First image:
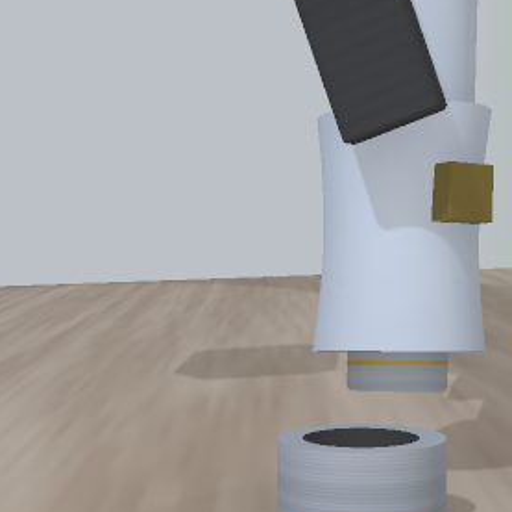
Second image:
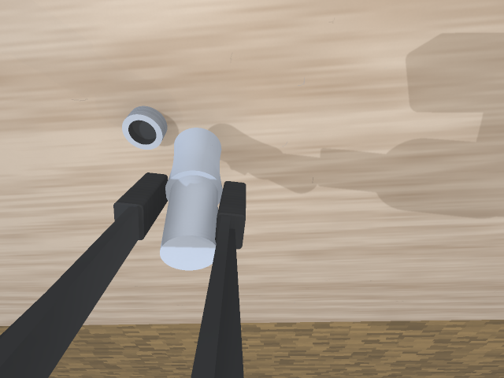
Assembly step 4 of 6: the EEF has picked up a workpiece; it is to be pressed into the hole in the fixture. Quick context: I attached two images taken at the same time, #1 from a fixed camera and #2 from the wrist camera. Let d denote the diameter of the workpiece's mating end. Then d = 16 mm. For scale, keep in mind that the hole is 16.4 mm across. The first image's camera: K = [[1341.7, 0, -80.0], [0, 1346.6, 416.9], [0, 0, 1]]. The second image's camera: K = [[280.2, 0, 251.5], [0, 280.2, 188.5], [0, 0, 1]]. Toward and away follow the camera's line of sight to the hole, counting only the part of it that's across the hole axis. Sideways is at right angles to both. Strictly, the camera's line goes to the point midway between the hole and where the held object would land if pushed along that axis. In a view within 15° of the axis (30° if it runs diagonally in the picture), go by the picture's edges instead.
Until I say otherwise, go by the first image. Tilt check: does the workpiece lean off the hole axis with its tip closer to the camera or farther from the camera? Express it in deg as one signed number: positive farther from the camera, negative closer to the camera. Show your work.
If it were straight, the workpiece would be seen about 82° from end-on
It's seen about 89° from end-on
Its tail end leans 89 - 82 = 7° farther from the camera, so its tip points closer to the camera
Answer: -7
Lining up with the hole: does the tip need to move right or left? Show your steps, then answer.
Tip at [396, 390], hole at [360, 437]
Gap along the axis ≈ 2.0 mm
Pushed straight in, it lands at [396, 402]
Its miss has a component of 35.9 px right
Scale that way ≈ 6.7 px/mm
Offset = 35.9 / 6.7 = 5.4 mm
Answer: left
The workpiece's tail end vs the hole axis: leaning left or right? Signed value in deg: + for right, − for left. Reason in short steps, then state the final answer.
Tip at [396, 390]
30 mm back along its center line: [400, 211]
If it were straight, that would be at [396, 210]
The difference has a component of 3.9 px right
At about 6.39 px/mm, that's 3.9 / 6.39 = 0.6 mm
Its tail end leans asin(0.6 / 30) = 1° that way, so its tip points left
Answer: +1
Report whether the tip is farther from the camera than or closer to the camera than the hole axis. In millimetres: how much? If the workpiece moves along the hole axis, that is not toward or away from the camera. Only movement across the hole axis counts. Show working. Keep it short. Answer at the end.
The first image: tip at [396, 390], hole at [360, 437]
The second image: tip at [198, 142], hole at [142, 132]
Let g be the gap along the axis, d the offset away from the first image's camera, and s the offset to the right in the first image
s ≈ 5.4 mm
In the first image it looks 7.8 mm out along the axis: 0.98 g + 0.18 d = 7.8
In the second image it looks 28.8 mm across the axis (right is positive): 0.76 d + 0.65 s = 28.8
Solving: g = 1.8 mm, d = 33.3 mm
Answer: farther, 33.3 mm
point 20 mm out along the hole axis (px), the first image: [360, 300]
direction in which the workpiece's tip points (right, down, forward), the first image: [-0.01, 1.00, 0.04]
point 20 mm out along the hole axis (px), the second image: [130, 150]
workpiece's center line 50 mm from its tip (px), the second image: [193, 199]
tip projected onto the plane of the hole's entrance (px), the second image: [199, 141]
